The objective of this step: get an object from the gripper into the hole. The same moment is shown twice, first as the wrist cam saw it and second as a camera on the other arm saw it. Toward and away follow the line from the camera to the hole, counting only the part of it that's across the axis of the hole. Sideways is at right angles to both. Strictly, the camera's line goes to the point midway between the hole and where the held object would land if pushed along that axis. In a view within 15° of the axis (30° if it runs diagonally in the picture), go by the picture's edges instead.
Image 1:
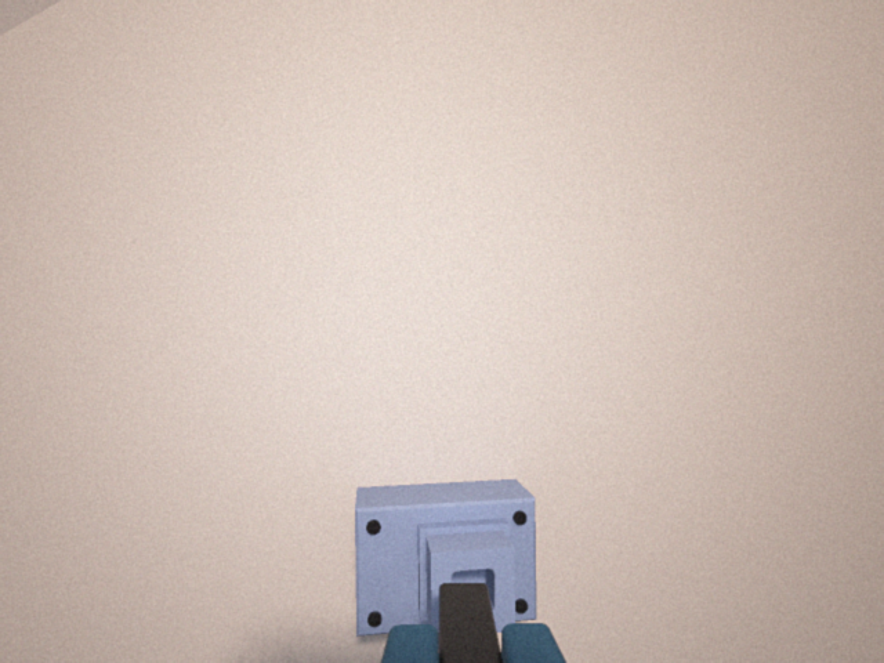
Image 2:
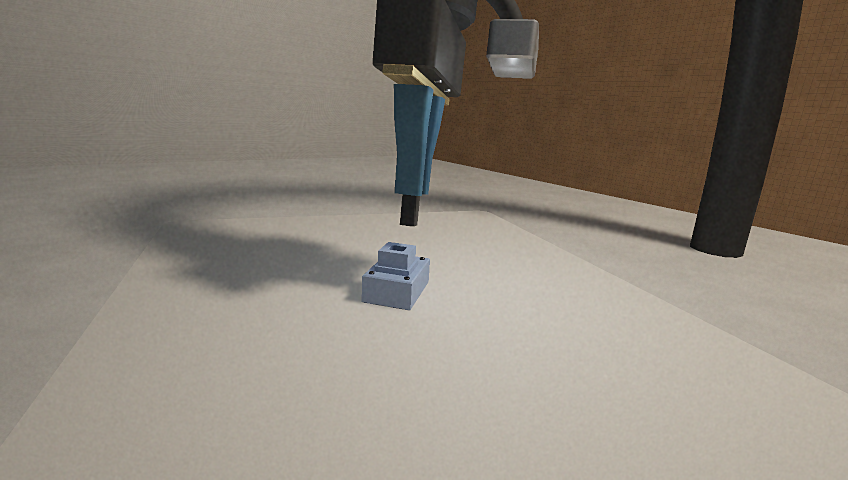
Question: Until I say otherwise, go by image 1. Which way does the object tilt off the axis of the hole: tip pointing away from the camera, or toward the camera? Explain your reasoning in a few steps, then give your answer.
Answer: If it were straight, the object would be seen about 31° from end-on
It's seen about 29° from end-on
Its rear end leans 31 - 29 = 2° toward the camera, so its tip points away from the camera
So: away
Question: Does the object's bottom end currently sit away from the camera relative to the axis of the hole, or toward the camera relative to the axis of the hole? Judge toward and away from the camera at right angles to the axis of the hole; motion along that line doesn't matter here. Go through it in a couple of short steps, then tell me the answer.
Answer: Image 1: tip at (463, 607), hole at (473, 592)
Image 2: tip at (408, 224), hole at (397, 248)
Let g be the gap along the axis, d the offset away from image 1's camera, and s the offset to the right in image 1
s ≈ -3.6 mm
In image 1 it looks 1.9 mm out along the axis: 0.5 g + 0.87 d + 0.02 s = 1.9
In image 2 it looks 18.0 mm out along the axis: 0.95 g - 0.01 d - 0.32 s = 18.0
Solving: g = 17.7 mm, d = -7.9 mm
So: toward
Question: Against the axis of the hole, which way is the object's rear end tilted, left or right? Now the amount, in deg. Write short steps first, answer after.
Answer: Tip at (463, 607)
10 mm back along its center line: (466, 632)
If it were straight, that would be at (472, 632)
The difference has a component of 5.7 px left
At about 4.71 px/mm, that's 5.7 / 4.71 = 1.2 mm
Its rear end leans asin(1.2 / 10) = 7° that way, so its tip points right
So: left, 7°
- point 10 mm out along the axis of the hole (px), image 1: (481, 613)
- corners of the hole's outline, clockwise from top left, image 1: (451, 572), (494, 569), (495, 612), (452, 616)
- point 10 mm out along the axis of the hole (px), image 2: (398, 235)
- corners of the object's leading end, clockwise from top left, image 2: (399, 224), (403, 223), (417, 225), (413, 226)
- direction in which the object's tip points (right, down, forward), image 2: [-0.10, 0.98, 0.18]
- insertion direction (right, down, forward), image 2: [-0.06, 0.95, 0.30]
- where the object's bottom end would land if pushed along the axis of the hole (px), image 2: (407, 246)
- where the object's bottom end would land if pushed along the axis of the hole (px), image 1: (451, 572)
